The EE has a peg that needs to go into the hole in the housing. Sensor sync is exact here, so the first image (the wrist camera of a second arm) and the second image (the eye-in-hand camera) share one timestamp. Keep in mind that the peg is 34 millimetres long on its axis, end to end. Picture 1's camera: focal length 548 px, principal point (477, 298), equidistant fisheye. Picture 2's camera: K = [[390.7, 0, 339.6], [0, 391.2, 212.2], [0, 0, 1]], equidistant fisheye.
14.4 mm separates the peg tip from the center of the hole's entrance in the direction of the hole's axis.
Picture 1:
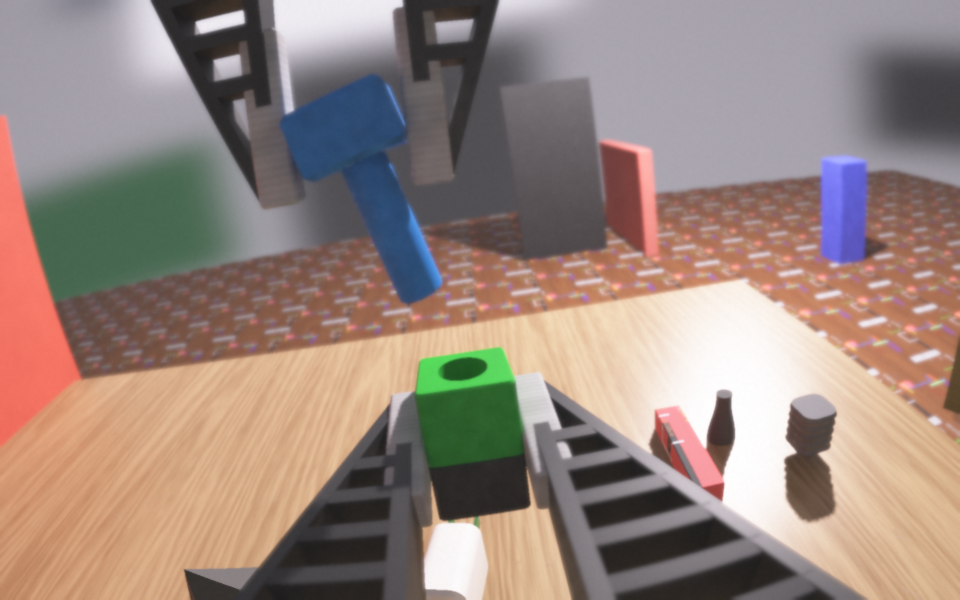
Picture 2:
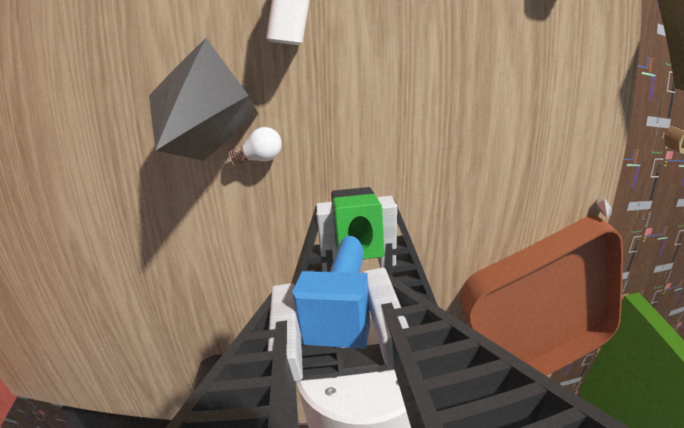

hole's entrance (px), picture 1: (462, 368)
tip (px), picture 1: (421, 291)
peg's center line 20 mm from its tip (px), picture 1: (371, 179)
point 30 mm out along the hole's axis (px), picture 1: (435, 192)
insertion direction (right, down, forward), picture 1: [0.14, 0.97, 0.19]
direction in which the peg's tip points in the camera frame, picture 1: [0.38, 0.88, 0.28]
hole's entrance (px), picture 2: (360, 233)
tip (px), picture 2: (351, 252)
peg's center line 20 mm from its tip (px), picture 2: (340, 289)
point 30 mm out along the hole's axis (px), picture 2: (374, 272)
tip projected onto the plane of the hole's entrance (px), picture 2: (346, 235)
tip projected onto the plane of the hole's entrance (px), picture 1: (435, 373)

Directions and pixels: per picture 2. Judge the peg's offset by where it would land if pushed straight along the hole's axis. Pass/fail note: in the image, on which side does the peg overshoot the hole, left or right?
Left

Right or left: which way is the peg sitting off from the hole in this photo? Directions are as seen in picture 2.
left

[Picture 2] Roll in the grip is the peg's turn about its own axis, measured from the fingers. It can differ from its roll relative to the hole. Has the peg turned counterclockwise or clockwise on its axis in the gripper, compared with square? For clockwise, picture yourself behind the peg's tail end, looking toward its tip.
clockwise

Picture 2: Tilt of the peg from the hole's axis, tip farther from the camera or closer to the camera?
closer

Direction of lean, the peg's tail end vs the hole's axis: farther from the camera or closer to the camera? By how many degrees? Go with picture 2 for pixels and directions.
2° farther

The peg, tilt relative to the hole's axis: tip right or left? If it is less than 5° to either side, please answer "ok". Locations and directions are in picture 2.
right
